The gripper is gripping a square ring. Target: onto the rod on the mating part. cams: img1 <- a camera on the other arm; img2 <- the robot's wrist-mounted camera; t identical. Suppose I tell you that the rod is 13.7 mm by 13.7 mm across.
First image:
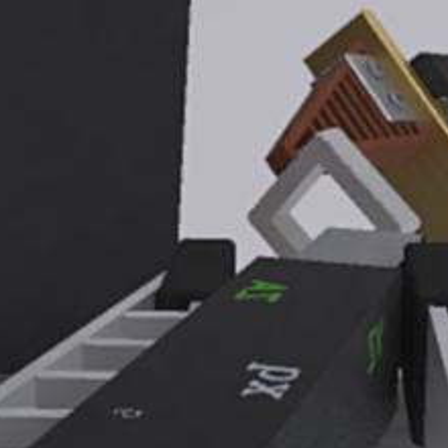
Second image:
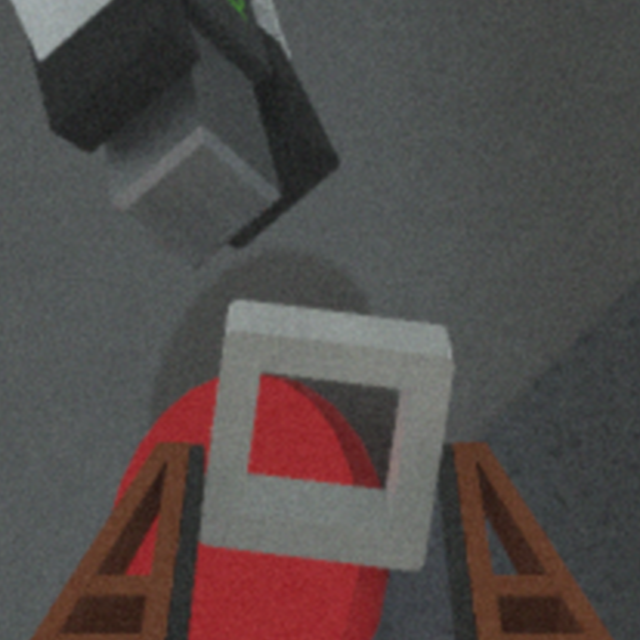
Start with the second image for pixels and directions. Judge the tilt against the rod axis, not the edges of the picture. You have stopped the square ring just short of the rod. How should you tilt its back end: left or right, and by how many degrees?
Right, 8.3°
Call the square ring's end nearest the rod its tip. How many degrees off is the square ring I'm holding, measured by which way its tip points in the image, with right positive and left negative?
8.3°
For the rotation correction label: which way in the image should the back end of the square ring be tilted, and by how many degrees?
Right, 8.3°
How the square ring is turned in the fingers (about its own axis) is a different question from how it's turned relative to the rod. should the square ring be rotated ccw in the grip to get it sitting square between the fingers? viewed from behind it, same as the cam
yes
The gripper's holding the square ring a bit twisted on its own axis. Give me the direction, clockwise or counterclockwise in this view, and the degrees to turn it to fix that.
Counterclockwise, 7.7°
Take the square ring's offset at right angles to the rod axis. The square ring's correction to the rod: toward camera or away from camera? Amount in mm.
Toward camera, 11.0 mm.
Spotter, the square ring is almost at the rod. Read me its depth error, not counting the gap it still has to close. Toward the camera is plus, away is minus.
-11.0 mm
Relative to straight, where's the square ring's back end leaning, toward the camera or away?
It's leaning toward the camera.
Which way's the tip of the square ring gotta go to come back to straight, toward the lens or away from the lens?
Toward
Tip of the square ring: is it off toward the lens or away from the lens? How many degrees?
Away from the lens, 14.5°
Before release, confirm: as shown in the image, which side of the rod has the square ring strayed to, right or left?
Right
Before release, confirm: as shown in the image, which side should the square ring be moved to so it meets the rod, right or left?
Left
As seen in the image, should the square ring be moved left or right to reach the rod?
Left
